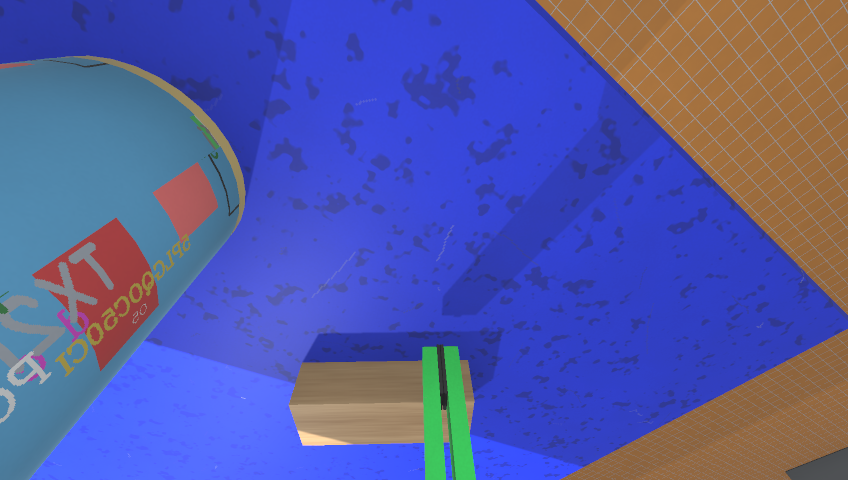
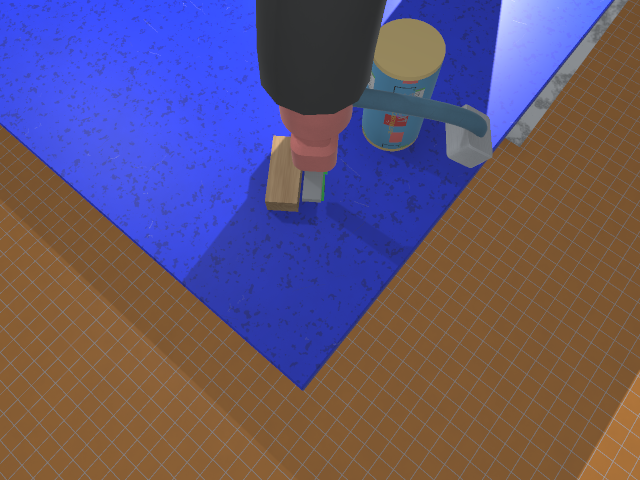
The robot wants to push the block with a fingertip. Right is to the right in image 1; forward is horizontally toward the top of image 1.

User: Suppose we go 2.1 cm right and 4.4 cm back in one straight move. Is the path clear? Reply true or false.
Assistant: false
